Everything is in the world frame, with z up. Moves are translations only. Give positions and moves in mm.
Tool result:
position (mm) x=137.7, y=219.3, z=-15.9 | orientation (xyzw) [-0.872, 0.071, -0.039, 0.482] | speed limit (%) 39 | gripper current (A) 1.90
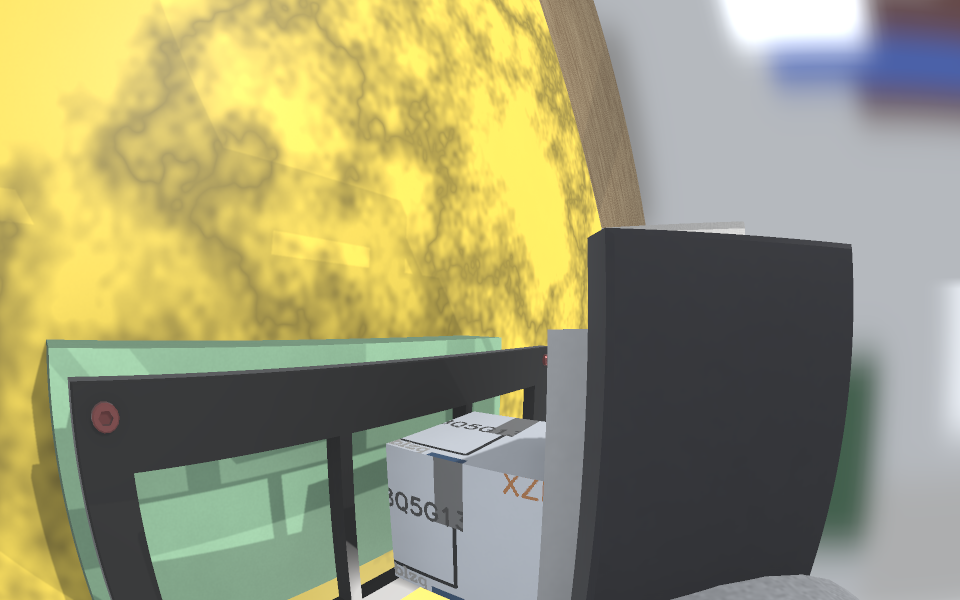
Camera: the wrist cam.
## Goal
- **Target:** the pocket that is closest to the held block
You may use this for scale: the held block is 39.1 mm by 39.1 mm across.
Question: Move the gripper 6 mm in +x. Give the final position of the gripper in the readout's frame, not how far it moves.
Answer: x=143.7, y=219.3, z=-15.9
